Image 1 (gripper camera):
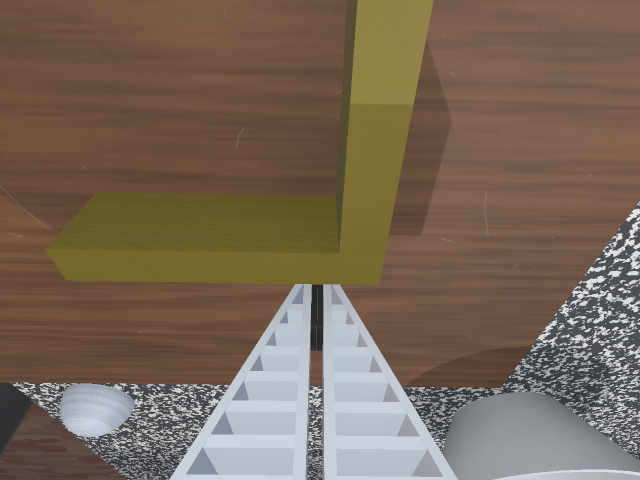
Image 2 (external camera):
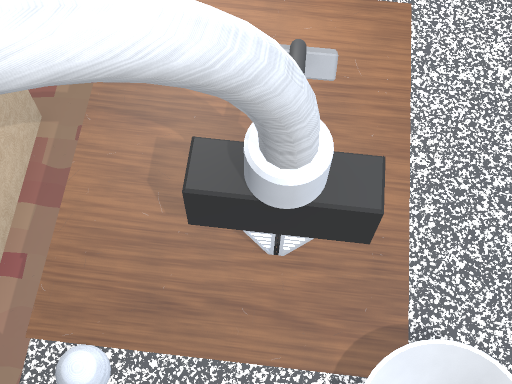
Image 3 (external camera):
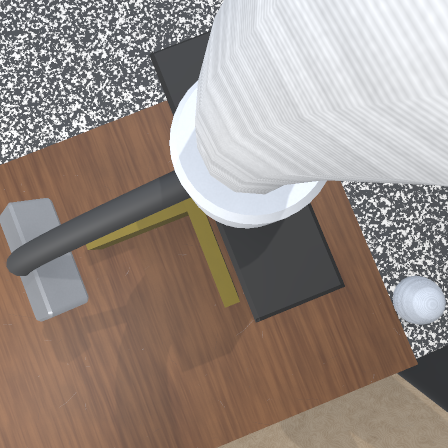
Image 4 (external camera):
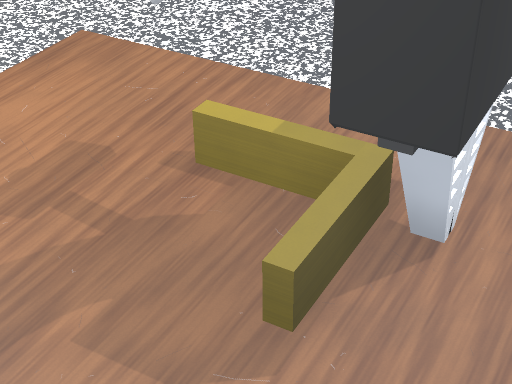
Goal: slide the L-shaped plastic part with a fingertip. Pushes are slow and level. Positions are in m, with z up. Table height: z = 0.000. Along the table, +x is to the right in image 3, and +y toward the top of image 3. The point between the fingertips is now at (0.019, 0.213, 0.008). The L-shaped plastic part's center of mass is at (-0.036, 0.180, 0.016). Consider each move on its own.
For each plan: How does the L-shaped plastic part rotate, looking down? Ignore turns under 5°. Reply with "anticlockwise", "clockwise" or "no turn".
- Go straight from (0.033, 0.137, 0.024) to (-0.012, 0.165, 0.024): clockwise
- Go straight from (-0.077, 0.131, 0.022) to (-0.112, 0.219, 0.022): clockwise
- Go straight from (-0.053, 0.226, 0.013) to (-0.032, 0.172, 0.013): no turn
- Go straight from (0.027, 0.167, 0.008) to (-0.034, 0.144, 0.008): clockwise
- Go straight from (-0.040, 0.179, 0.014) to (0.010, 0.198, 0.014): no turn
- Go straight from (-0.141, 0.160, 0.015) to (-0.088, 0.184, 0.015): clockwise
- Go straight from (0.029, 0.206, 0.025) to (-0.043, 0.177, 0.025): no turn
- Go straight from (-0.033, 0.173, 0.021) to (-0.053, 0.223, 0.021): no turn
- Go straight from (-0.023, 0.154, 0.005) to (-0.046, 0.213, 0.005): no turn
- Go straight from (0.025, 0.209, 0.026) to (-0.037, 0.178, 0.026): no turn
